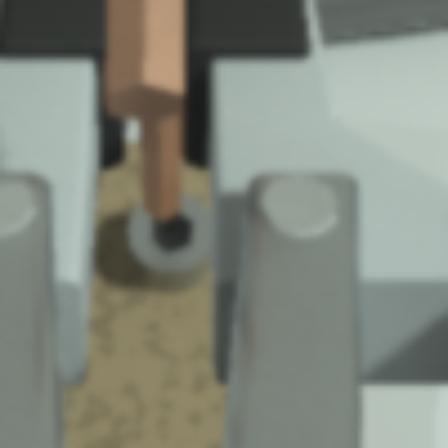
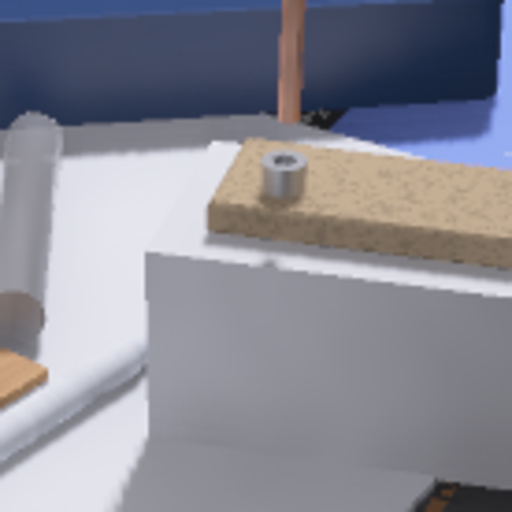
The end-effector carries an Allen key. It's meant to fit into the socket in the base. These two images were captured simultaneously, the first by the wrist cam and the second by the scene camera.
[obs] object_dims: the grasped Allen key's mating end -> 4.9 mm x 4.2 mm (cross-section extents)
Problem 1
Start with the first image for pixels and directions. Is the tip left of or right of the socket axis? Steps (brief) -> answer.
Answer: Tip at (162, 201), socket at (171, 231)
Gap along the axis ≈ 10.3 mm
Pushed straight in, it lands at (162, 238)
Its miss has a component of 8.4 px left
Scale that way ≈ 8.57 px/mm
Offset = 8.4 / 8.57 = 1.0 mm
=> left
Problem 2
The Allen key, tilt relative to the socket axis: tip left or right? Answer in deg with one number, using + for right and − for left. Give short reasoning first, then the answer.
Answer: Tip at (162, 201)
30 mm back along its center line: (159, 77)
If it were straight, that would be at (160, 70)
The difference has a component of 1.1 px left
At about 10.54 px/mm, that's 1.1 / 10.54 = 0.1 mm
Its top leans asin(0.1 / 30) = 0° that way
=> 0
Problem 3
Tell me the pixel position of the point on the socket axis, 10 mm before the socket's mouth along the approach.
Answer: (171, 195)
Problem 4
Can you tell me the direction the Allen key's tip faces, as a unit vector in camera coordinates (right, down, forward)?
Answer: [0.00, 0.55, 0.84]
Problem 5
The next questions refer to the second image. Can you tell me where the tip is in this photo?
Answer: (288, 120)
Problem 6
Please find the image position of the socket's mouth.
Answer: (284, 160)
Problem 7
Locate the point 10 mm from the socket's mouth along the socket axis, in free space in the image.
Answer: (285, 119)
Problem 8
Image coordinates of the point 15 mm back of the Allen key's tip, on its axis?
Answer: (291, 57)
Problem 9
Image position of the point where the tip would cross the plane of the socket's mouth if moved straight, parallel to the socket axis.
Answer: (288, 162)
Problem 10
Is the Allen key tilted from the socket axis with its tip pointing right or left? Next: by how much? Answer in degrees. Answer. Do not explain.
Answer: 1° left
